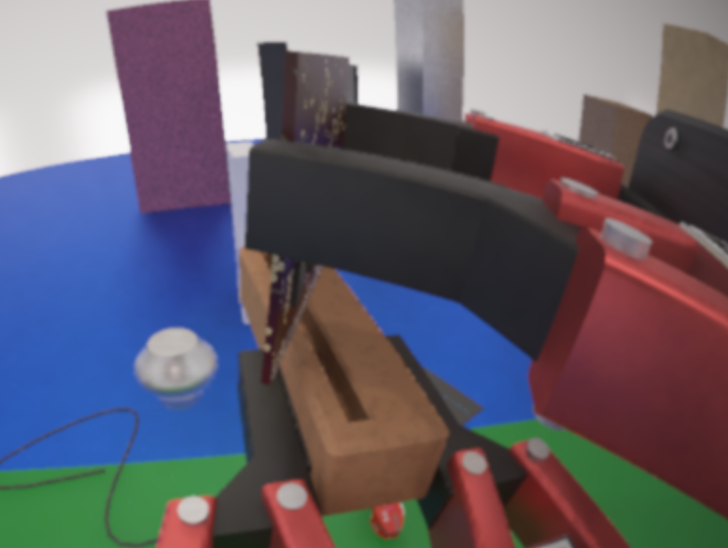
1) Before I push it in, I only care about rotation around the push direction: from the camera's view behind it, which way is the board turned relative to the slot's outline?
Clockwise
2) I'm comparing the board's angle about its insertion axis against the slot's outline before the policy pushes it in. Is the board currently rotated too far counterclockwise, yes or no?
No.
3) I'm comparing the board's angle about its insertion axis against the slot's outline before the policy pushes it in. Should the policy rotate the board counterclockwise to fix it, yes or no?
Yes.
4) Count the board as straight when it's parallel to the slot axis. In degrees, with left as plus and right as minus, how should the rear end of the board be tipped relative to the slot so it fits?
+4°
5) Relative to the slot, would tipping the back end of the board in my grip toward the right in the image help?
No
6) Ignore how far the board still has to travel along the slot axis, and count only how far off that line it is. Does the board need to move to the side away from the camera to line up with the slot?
No
